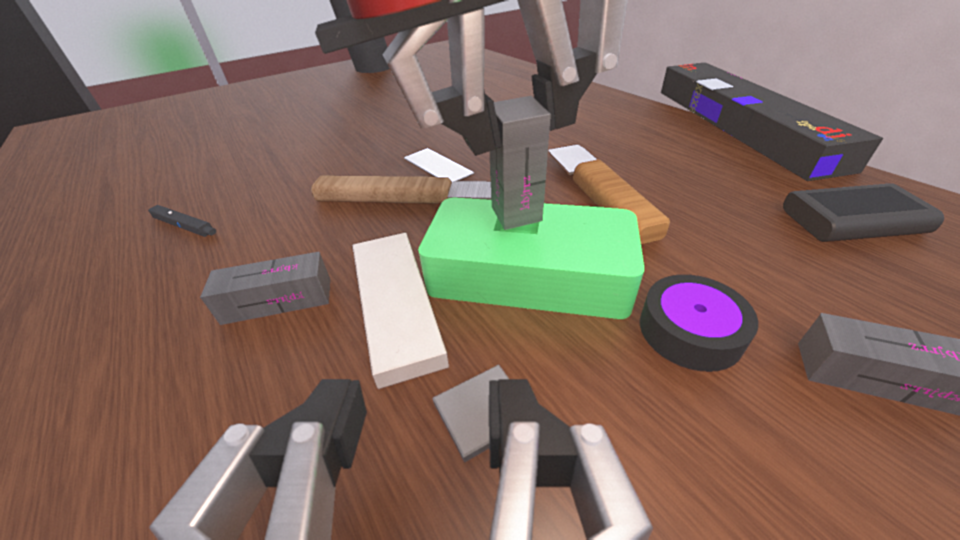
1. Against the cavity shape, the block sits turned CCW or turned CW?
CCW

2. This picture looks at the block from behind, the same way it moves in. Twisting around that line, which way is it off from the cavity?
Counterclockwise.

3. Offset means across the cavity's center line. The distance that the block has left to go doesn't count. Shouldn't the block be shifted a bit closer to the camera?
No

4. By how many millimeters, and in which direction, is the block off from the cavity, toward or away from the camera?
6 mm toward the camera

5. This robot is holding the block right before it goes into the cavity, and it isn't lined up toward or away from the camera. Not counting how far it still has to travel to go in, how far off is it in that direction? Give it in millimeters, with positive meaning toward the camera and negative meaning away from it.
+6 mm

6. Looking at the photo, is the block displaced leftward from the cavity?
Yes

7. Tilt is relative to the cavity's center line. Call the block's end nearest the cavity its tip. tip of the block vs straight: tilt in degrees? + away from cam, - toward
+4°
